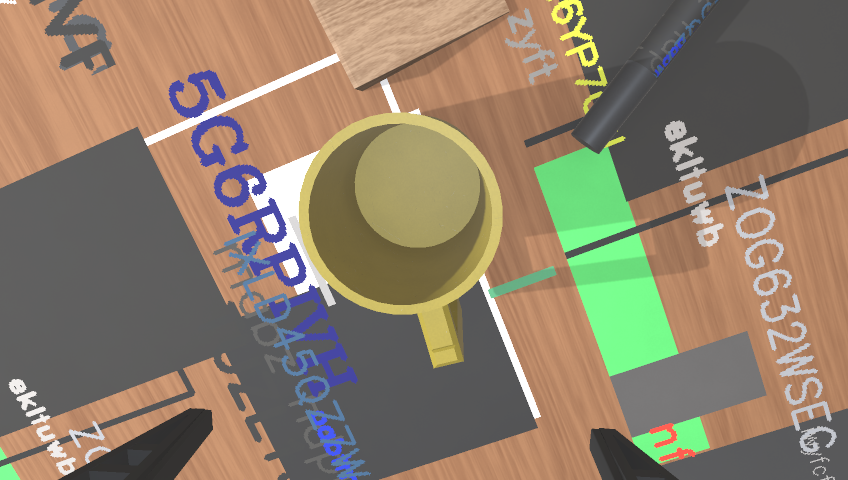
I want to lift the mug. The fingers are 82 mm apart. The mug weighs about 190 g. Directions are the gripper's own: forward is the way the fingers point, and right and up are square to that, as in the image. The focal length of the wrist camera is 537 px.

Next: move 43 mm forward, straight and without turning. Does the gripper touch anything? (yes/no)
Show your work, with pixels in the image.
Path of the gripper's tip: [398, 428] to [413, 346]
Height above the table: 162 mm to 119 mm
Nothing is in the way.
Answer: no

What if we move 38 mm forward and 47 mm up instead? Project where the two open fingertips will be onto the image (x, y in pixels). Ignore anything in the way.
[262, 185] and [570, 194]

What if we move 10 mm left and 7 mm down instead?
[171, 445] and [540, 464]

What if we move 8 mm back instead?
[196, 440] and [599, 461]

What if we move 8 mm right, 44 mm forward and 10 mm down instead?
[303, 369] and [576, 381]

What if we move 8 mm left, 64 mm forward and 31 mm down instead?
[277, 400] and [513, 411]

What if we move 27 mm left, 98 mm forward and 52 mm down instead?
[260, 401] and [454, 410]
